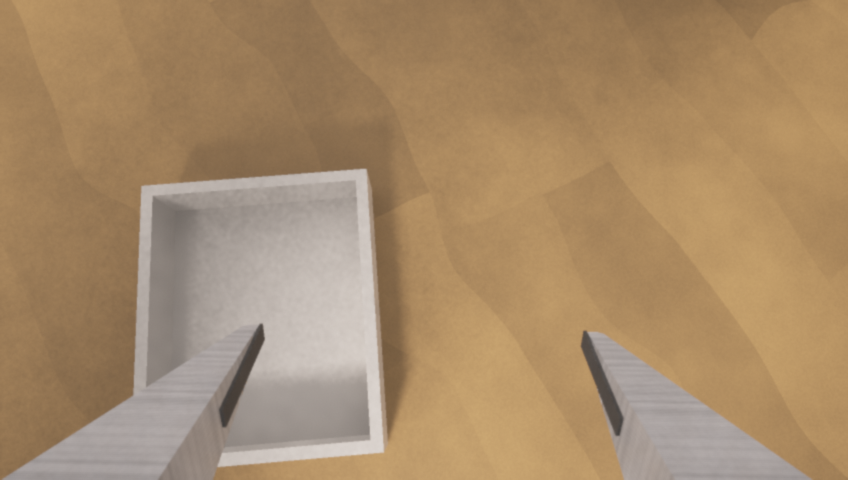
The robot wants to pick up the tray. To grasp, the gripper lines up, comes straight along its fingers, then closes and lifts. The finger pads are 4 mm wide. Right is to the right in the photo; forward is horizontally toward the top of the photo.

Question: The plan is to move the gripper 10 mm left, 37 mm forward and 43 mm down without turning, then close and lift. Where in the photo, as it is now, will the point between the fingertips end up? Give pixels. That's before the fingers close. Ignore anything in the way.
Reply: [388, 217]

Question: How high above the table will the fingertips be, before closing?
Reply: 52 mm

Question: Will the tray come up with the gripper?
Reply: No

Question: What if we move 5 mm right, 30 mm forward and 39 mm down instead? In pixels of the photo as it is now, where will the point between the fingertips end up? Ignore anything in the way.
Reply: [441, 238]

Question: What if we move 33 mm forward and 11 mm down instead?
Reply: [422, 199]

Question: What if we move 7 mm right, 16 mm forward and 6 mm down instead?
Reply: [454, 264]

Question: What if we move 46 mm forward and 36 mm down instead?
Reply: [422, 182]

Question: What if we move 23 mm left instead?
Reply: [310, 334]

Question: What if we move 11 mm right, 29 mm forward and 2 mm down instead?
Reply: [473, 202]

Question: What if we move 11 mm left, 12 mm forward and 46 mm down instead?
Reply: [385, 303]

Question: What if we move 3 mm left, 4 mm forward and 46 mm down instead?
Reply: [411, 332]
